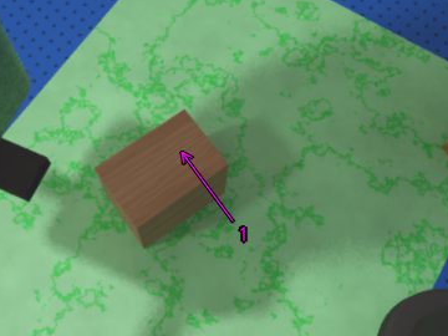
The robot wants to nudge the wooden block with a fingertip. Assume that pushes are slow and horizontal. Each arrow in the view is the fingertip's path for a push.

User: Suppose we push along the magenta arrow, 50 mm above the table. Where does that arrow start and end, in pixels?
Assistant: From [232, 221] to [181, 152]

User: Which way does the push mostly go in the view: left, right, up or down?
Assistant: up

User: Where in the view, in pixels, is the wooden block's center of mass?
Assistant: [163, 181]

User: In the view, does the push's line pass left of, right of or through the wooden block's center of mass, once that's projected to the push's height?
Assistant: Right of it

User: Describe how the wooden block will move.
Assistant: It slides, and turns counterclockwise by about 50° (seen from above).
